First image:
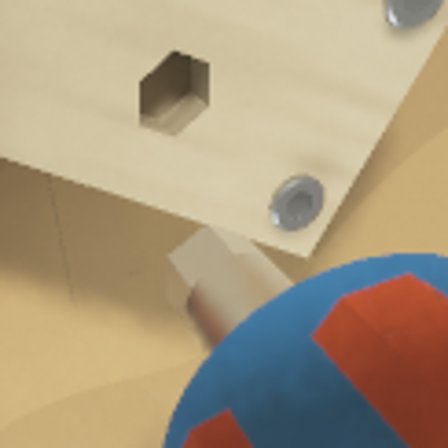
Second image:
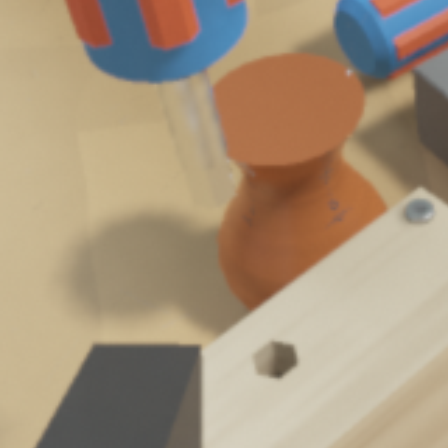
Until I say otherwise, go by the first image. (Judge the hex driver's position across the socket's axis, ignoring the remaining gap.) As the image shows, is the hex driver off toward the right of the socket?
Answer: No
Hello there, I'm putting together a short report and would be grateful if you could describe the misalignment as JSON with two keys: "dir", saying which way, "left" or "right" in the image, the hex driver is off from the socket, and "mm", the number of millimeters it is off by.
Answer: {"dir": "left", "mm": 2.3}
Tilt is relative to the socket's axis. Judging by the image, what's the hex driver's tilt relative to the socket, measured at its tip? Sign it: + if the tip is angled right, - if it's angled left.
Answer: -2°
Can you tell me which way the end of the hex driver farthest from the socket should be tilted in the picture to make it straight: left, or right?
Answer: Left
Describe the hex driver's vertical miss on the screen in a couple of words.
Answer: Too far down
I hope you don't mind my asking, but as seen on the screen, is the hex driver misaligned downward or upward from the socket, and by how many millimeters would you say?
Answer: Downward, 8.2 mm
